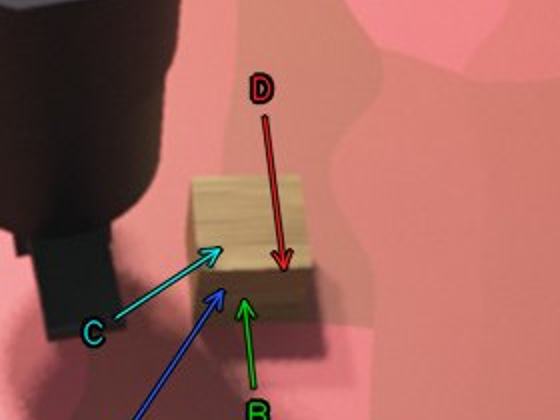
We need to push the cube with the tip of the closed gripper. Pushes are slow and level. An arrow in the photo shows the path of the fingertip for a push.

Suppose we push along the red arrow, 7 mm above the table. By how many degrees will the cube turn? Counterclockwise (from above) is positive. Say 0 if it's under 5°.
-43
